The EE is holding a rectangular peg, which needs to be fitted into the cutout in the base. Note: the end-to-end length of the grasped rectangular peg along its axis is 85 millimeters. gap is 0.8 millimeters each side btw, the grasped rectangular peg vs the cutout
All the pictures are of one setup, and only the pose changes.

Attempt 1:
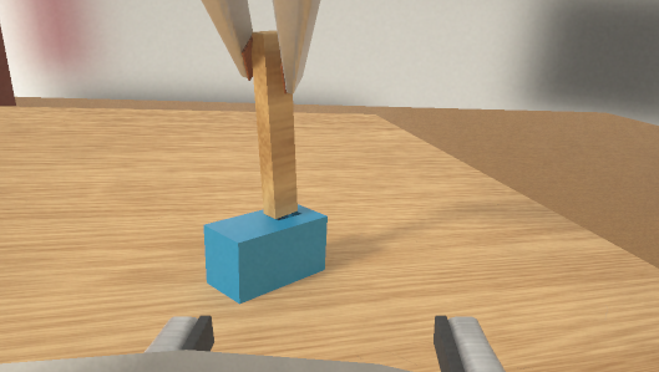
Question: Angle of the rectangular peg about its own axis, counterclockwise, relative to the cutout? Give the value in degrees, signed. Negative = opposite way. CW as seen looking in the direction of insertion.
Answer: -1

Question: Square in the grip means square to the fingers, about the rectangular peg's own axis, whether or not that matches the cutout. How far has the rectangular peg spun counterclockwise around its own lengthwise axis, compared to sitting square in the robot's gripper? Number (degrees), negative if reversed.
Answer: -29

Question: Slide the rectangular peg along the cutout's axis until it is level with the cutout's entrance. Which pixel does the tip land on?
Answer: [280, 215]

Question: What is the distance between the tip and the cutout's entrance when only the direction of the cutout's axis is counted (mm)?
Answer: 1.2

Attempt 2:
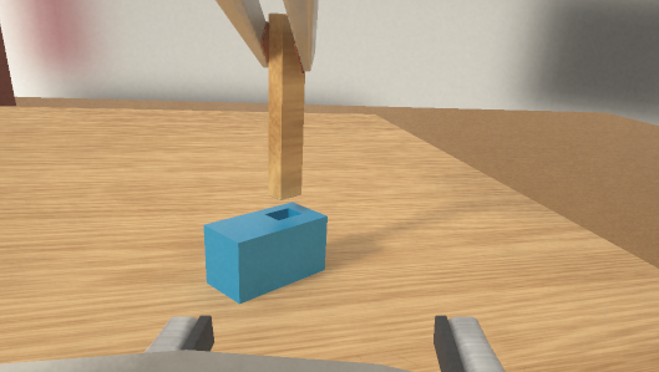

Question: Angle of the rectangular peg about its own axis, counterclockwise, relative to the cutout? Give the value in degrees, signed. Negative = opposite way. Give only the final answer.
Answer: 2

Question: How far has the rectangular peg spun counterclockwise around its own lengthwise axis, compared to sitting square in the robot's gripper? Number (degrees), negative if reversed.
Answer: -30

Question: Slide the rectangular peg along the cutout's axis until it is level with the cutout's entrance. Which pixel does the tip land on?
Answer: [284, 210]

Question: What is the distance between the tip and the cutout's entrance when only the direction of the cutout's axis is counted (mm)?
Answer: 8.3

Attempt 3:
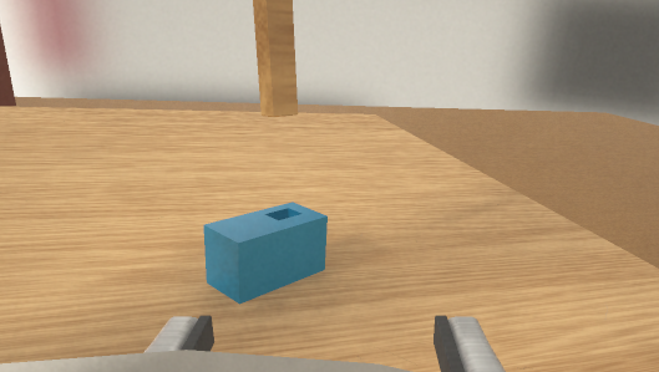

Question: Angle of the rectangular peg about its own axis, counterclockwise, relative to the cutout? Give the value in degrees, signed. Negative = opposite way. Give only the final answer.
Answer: -1

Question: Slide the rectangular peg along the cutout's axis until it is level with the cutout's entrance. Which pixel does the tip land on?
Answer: [278, 215]

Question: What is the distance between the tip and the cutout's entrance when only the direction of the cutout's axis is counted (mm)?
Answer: 49.7

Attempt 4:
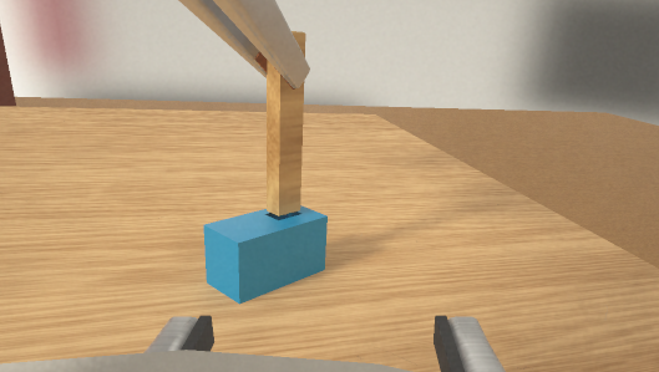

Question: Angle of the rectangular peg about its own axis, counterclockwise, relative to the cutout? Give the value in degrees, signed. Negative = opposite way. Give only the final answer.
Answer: 0

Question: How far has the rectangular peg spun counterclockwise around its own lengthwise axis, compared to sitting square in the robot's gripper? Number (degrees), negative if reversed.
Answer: 0

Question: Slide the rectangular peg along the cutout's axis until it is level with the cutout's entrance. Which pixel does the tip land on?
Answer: [283, 214]

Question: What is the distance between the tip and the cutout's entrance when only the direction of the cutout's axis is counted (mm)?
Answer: 1.5

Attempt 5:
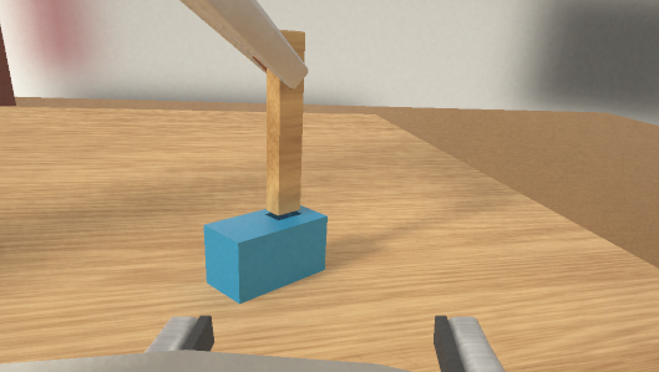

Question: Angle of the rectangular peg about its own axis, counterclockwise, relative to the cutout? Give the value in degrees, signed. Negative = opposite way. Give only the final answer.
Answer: 0

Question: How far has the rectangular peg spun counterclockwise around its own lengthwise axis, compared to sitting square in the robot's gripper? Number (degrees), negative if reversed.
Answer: 22

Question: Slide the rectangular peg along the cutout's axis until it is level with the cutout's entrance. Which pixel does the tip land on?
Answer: [283, 213]

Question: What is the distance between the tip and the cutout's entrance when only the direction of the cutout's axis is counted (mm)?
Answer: 1.7

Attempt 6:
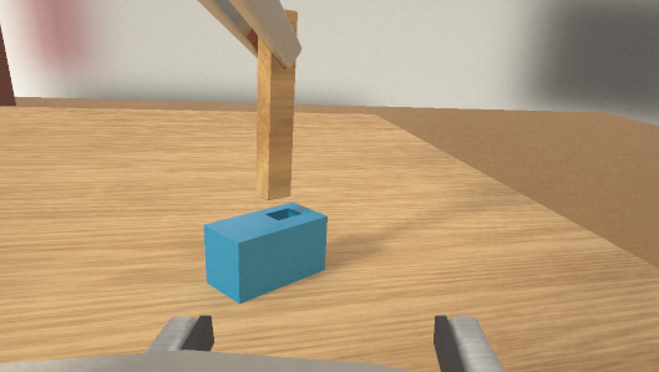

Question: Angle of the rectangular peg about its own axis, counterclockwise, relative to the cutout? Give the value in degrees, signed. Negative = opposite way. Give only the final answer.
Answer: 0

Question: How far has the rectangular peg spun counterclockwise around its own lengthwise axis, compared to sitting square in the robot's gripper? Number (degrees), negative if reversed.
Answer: 0

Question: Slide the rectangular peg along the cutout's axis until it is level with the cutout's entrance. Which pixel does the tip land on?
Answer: [273, 215]

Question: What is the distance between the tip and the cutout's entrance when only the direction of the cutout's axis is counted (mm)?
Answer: 10.1

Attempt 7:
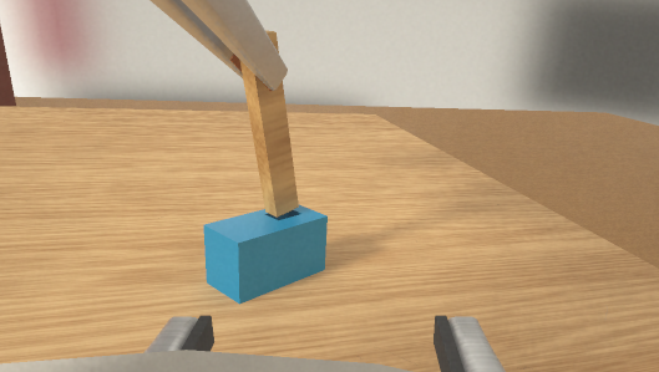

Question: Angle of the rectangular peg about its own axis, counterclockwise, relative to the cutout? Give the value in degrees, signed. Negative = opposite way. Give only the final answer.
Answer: -2

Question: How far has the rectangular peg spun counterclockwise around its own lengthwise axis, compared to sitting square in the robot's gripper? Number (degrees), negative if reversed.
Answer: 0

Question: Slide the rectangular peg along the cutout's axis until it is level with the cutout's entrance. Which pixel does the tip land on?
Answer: [282, 212]

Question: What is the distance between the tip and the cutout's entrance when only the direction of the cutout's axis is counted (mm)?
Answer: 1.4

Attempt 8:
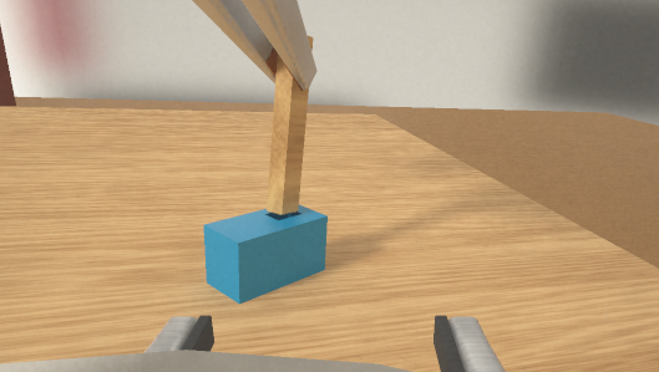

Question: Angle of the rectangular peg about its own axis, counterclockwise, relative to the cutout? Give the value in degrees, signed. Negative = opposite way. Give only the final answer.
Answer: 13

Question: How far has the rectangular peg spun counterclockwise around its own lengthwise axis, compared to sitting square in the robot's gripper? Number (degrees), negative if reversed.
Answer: 0

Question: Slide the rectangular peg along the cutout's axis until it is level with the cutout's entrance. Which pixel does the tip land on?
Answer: [282, 214]

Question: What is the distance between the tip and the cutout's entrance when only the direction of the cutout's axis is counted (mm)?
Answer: 1.3
